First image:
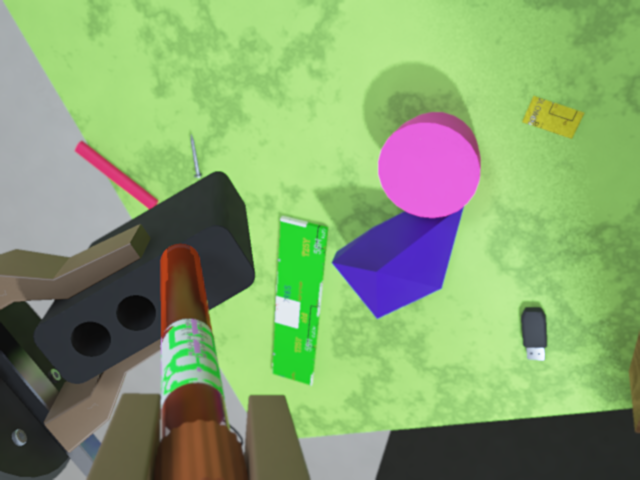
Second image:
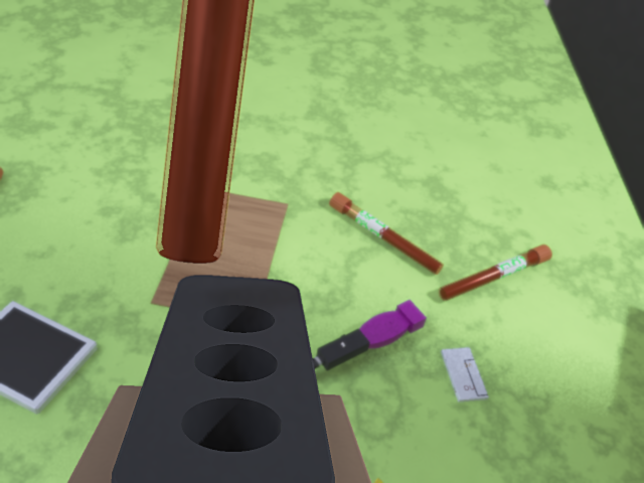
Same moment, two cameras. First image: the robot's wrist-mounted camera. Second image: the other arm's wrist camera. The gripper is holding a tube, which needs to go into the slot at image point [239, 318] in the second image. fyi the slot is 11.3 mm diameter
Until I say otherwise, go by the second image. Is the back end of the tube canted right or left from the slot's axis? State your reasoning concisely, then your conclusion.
Tip at (188, 255)
30 mm back along its center line: (210, 67)
If it were straight, that would be at (198, 65)
The difference has a component of 12.4 px right
At about 6.7 px/mm, that's 12.4 / 6.7 = 1.9 mm
Its back end leans asin(1.9 / 30) = 4° that way, so its tip points left
So: right

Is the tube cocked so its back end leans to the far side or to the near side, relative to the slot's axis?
far side

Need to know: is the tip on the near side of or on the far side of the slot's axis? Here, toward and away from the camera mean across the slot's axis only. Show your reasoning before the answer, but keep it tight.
The second image: tip at (188, 255), slot at (239, 318)
The first image: tip at (180, 260), slot at (181, 286)
Let g be the gap along the axis, d the offset away from the second image's camera, and s the offset to the right in the second image
s ≈ -8.7 mm
In the second image it looks 9.6 mm out along the axis: 0.92 g + 0.38 d + 0.02 s = 9.6
In the first image it looks -6.9 mm out along the axis: 0.36 g - 0.64 d + 0.67 s = -6.9
Solving: g = 8.1 mm, d = 6.2 mm
So: far side

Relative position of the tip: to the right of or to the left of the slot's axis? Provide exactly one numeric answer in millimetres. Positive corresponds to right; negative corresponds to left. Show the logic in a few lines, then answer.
Tip at (188, 255), slot at (239, 318)
Gap along the axis ≈ 8.0 mm
Pushed straight in, it lands at (186, 301)
Its miss has a component of 54.0 px left
Scale that way ≈ 6.24 px/mm
Offset = 54.0 / 6.24 = 8.7 mm
So: -8.7
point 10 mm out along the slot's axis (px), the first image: (179, 299)
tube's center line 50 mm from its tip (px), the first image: (187, 343)
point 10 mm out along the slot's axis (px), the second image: (243, 258)
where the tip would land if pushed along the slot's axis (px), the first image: (182, 251)
